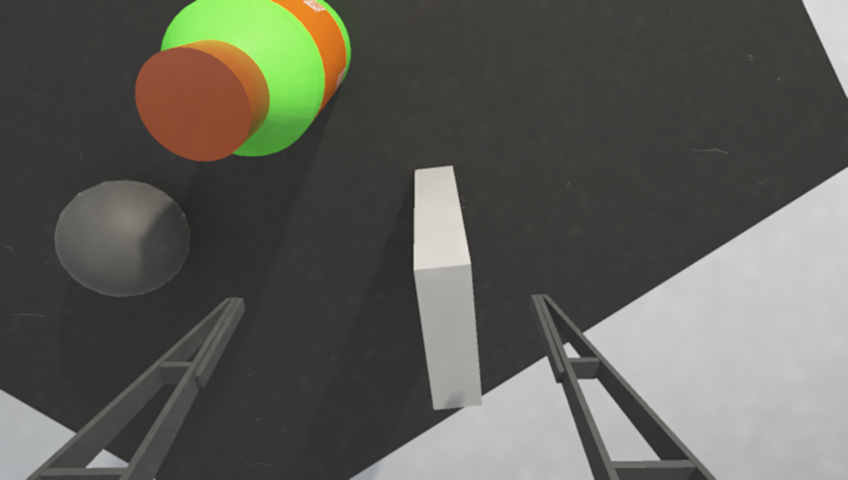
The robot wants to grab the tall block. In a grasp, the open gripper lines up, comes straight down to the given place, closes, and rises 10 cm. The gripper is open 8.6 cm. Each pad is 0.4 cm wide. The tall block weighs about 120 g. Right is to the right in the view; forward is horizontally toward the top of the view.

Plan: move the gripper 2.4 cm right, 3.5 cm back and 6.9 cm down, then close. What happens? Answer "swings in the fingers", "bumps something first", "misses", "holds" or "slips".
holds

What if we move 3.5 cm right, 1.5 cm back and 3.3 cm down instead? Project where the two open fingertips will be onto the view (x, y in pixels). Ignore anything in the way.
(372, 286) and (601, 284)

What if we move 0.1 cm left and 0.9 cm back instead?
(246, 325) and (523, 322)

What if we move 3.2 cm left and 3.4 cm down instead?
(185, 249) and (422, 246)
